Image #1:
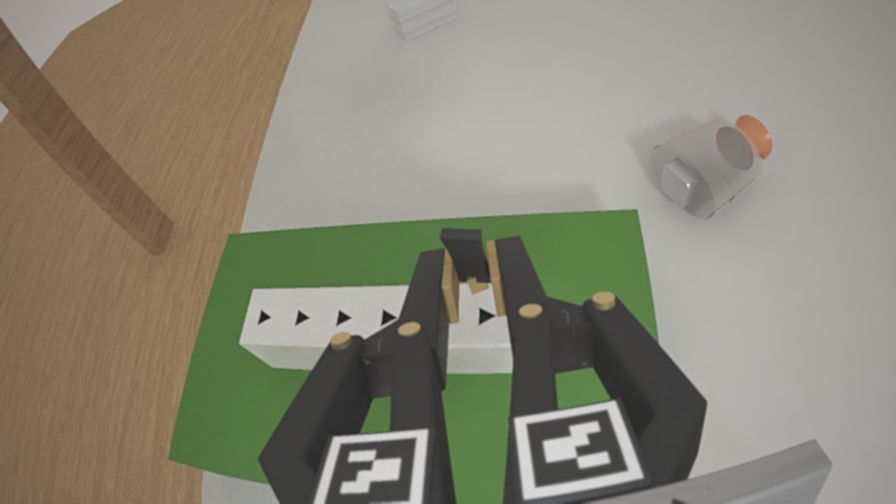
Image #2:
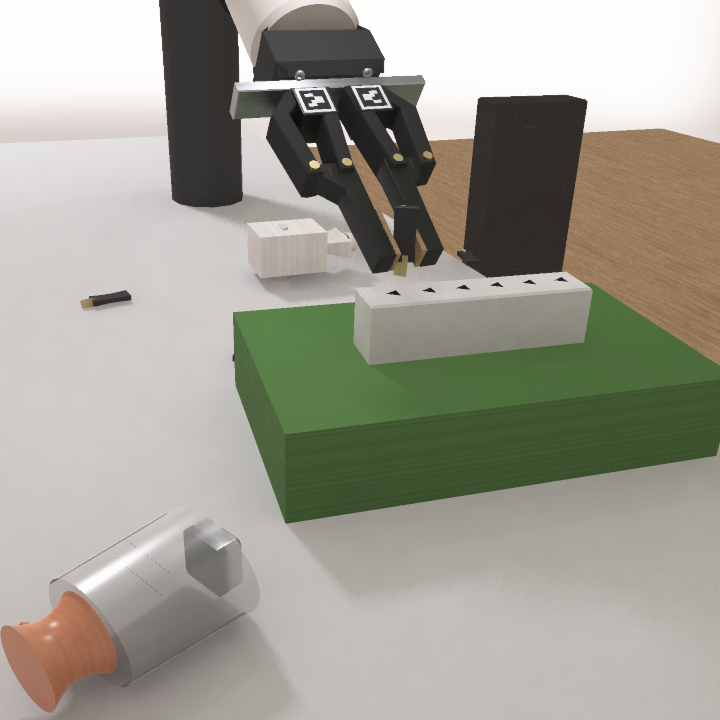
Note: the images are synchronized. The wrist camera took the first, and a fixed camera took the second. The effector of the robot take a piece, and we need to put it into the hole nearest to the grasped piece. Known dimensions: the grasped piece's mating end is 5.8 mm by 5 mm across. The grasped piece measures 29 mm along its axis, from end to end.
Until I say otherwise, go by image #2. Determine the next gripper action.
Roll the piece 7° anticlockwise, as seen from its top. Move the piece 2.3 mm to the left and 4.5 mm further from the camera. Then slide it straight in.
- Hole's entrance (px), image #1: (484, 316)
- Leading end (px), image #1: (479, 287)
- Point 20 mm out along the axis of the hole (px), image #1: (476, 286)
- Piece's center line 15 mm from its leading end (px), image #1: (470, 262)
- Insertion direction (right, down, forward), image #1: [0.17, 0.53, 0.83]
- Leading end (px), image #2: (400, 274)
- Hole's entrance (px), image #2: (394, 293)
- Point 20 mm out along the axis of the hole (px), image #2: (396, 249)
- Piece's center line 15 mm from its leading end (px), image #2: (404, 240)
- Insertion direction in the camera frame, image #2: [-0.04, 0.90, 0.44]
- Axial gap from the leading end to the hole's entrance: 10.1 mm
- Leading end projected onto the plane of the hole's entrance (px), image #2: (399, 297)
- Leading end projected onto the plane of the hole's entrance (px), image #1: (483, 302)
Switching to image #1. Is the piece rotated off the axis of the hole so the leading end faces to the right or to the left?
Right
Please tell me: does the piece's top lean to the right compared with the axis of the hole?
No
